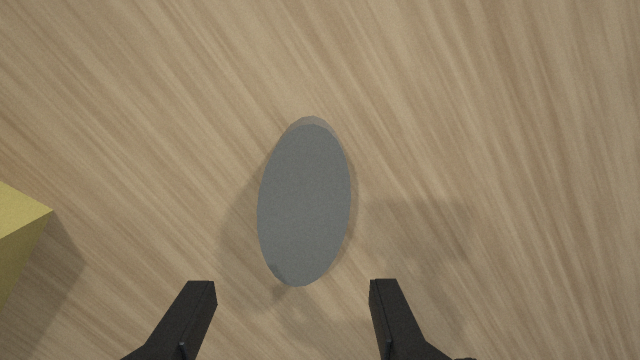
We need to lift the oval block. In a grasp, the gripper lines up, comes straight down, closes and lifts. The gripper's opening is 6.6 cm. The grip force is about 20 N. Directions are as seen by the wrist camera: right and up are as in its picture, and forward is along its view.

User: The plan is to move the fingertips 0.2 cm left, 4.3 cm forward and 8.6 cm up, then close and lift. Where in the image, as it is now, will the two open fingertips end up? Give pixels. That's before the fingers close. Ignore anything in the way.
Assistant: (239, 116) and (353, 115)

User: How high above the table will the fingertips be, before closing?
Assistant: 1.2 cm

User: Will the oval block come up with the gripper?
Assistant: No.

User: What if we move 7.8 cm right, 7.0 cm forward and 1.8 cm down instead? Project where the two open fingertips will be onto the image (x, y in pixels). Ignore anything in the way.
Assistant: (369, 279) and (466, 277)

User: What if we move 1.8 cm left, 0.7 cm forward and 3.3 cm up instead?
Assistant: (182, 214) and (326, 213)

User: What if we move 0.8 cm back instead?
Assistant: (209, 299) and (372, 297)

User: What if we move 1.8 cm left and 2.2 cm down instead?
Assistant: (174, 344) and (327, 342)

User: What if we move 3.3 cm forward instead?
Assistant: (237, 269) and (358, 267)
